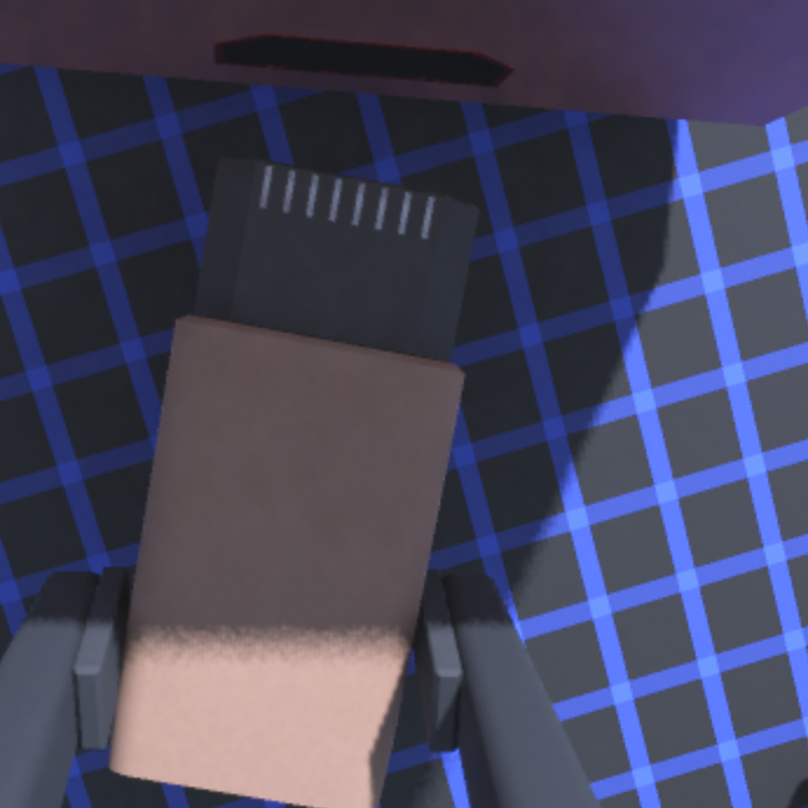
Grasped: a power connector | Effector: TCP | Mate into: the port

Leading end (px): [349, 184]
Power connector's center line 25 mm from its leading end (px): [300, 458]
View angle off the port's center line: 77 degrees
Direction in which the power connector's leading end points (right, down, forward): [0.18, -0.97, -0.17]
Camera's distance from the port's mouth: 12.9 cm
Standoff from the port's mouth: 10 mm
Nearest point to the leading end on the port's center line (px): [356, 178]
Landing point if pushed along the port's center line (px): [356, 69]

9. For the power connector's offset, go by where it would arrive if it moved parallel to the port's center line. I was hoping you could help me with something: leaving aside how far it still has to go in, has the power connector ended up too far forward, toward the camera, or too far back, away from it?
back

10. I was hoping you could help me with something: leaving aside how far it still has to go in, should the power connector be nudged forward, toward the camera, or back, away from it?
forward

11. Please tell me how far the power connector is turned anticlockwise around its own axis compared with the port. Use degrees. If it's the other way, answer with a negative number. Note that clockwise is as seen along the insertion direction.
3

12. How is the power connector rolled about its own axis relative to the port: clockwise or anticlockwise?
Anticlockwise
